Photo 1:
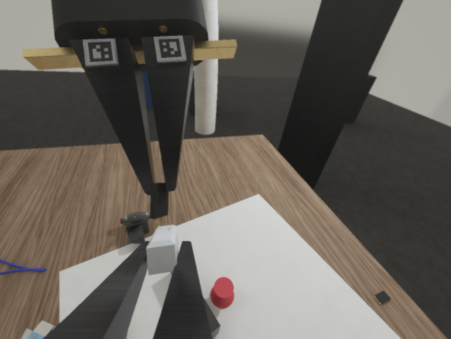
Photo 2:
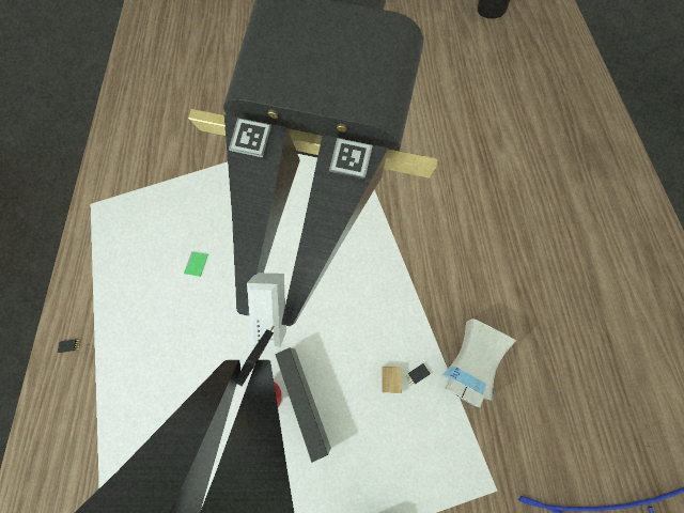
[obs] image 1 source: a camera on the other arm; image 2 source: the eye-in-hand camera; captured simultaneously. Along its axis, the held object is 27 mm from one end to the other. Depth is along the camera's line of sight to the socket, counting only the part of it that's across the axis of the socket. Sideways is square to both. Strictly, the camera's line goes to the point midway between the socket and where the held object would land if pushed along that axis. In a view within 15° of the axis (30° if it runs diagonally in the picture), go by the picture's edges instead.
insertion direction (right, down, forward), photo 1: [0.07, 1.00, 0.02]
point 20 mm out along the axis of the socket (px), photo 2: [243, 356]
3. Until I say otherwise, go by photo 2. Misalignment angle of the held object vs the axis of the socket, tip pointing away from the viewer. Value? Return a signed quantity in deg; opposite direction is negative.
-4.8
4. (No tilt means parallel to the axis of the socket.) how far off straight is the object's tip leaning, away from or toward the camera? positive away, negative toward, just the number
-4.8°
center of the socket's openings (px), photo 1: [168, 228]
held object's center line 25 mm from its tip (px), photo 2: [245, 370]
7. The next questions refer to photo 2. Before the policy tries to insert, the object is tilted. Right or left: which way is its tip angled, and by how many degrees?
Right, 3.4 degrees
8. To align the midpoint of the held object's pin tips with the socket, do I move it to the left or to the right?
left
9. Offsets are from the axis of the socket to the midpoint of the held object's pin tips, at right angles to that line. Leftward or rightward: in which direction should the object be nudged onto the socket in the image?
Leftward
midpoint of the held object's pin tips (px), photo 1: [159, 226]
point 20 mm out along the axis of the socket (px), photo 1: [166, 196]
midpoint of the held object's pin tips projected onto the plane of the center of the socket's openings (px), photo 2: [270, 331]
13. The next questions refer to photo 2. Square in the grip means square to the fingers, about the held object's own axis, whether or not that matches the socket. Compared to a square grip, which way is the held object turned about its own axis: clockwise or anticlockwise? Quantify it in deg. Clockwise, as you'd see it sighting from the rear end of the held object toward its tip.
clockwise, 27.7 deg
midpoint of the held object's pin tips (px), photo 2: [269, 334]
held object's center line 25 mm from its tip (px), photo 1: [160, 185]
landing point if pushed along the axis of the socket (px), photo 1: [159, 229]
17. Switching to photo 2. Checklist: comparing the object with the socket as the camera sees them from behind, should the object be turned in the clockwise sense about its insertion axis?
No
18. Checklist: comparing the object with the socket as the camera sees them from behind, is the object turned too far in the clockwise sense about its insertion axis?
Yes
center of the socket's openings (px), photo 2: [258, 331]
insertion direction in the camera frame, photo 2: [0.06, -0.30, 0.95]
